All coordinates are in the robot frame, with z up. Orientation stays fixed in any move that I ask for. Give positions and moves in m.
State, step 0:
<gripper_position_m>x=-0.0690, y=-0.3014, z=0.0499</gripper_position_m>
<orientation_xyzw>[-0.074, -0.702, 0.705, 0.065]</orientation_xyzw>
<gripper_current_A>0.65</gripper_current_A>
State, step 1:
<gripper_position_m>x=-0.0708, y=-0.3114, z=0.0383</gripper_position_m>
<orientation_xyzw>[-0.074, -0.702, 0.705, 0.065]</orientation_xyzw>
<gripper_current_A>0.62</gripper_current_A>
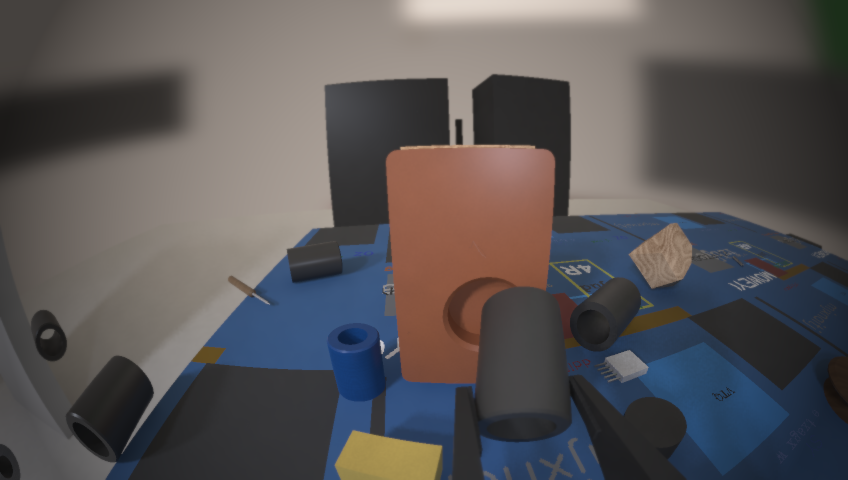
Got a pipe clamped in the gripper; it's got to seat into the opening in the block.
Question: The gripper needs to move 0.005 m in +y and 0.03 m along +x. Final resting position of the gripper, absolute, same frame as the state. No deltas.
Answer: x=-0.0408, y=-0.3064, z=0.0383
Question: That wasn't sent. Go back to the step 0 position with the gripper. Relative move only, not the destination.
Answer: x=0.0018, y=0.0100, z=0.0116
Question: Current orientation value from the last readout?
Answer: [-0.074, -0.702, 0.705, 0.065]
